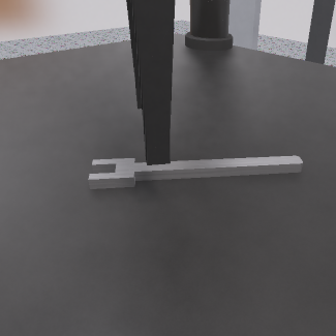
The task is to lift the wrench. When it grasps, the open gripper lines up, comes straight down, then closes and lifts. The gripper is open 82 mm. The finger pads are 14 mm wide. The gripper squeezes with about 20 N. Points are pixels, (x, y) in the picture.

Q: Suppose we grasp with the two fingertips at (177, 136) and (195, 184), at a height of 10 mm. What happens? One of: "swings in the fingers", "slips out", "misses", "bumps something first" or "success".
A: misses
